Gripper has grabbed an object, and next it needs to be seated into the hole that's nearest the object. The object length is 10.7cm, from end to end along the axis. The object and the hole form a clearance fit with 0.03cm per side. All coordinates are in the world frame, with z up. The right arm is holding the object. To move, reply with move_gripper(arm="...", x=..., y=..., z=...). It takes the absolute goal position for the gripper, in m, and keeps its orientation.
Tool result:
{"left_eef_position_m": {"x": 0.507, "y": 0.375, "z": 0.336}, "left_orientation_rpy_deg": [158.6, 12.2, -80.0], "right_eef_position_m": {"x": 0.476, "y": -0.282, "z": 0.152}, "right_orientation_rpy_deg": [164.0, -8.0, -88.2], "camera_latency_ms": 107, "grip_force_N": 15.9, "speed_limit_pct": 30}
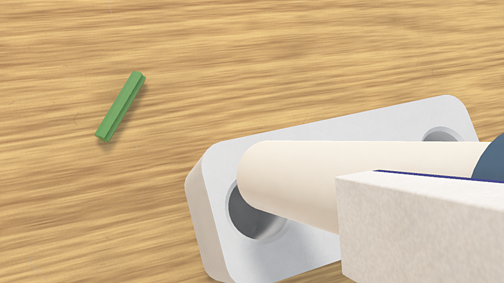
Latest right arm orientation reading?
[164.0, -8.0, -88.2]
